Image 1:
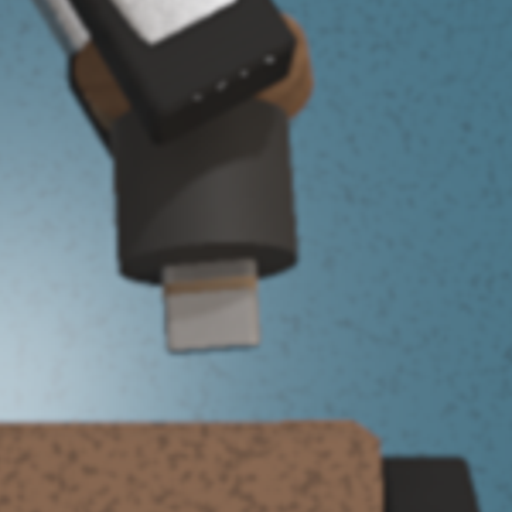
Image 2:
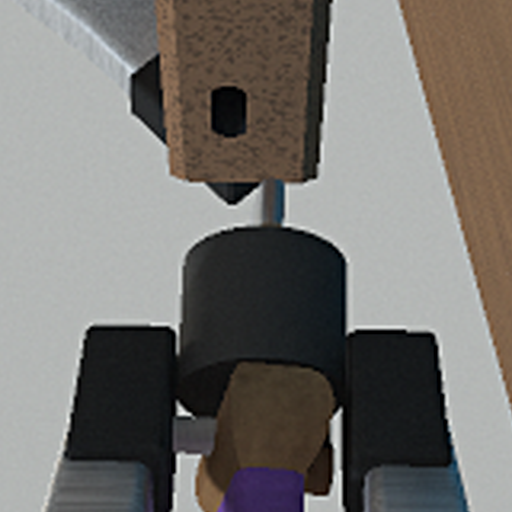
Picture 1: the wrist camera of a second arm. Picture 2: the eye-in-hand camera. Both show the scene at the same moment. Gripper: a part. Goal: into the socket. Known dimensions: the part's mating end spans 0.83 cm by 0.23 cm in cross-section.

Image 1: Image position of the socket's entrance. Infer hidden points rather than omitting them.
(179, 430)

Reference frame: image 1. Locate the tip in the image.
(213, 349)

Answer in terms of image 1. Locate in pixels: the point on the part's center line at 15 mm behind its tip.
(203, 181)

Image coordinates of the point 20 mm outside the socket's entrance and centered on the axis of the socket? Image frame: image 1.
(178, 198)

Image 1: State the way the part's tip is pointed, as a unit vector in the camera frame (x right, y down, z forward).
[0.06, 0.97, -0.23]

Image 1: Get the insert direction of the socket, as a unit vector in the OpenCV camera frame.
[0.01, 0.97, -0.23]

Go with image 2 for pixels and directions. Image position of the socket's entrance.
(228, 112)

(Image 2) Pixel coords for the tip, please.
(266, 199)

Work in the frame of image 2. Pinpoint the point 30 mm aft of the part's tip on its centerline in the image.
(259, 501)

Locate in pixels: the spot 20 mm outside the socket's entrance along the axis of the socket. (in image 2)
(222, 303)

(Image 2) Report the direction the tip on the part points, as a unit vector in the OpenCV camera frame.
[0.01, -0.86, 0.51]

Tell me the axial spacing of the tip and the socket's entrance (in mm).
7.7 mm

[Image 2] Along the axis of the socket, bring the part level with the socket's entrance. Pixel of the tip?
(268, 129)

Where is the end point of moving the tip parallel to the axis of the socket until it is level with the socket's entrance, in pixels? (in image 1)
(214, 438)

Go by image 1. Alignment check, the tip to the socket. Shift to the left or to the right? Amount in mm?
left, 2.9 mm

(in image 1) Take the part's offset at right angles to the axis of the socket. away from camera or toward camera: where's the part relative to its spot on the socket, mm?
away from camera, 3.9 mm

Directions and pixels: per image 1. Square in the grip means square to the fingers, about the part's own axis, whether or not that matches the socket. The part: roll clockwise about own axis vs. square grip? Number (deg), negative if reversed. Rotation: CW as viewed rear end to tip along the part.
9.6

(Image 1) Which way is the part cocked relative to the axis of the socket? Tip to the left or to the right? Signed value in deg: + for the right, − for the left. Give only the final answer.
2.9

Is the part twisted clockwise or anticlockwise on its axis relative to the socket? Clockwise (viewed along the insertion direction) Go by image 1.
clockwise

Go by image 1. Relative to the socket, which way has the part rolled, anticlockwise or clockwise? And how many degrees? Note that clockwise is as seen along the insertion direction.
clockwise, 9.6 deg
